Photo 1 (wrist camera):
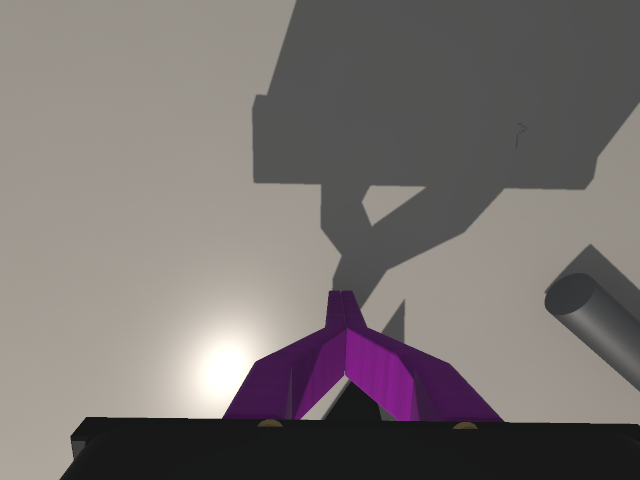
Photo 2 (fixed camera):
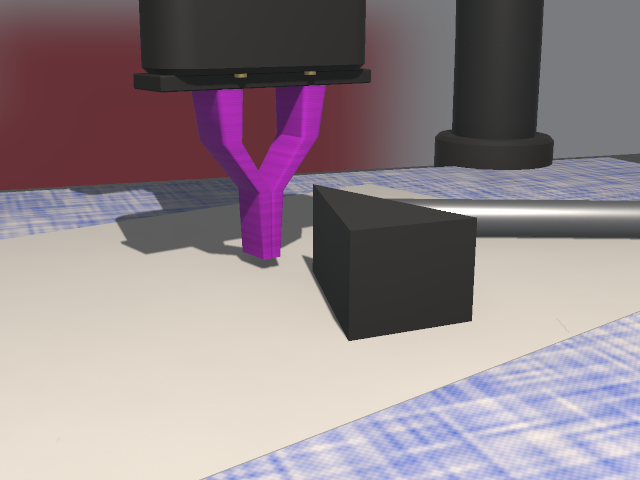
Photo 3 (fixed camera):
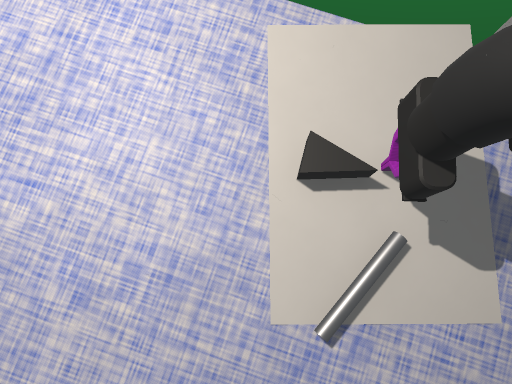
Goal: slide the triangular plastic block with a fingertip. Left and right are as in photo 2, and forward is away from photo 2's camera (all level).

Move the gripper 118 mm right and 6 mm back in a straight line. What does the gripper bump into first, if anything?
The triangular plastic block
